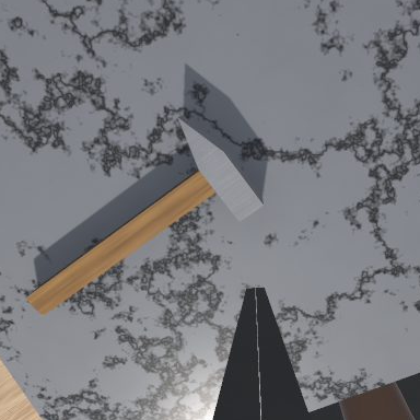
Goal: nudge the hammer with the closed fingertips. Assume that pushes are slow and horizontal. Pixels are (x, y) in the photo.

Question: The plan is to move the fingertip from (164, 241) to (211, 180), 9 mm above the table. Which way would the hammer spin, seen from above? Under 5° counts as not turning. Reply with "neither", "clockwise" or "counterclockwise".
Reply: clockwise
